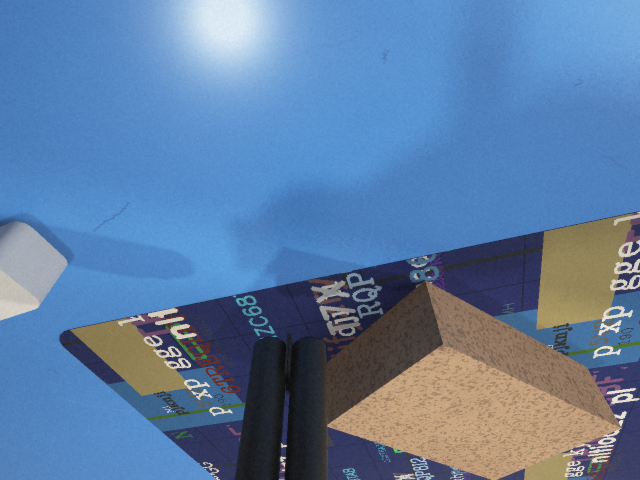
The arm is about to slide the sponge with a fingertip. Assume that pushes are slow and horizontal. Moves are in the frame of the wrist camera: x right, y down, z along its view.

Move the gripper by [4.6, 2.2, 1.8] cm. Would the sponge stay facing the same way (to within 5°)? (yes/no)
yes
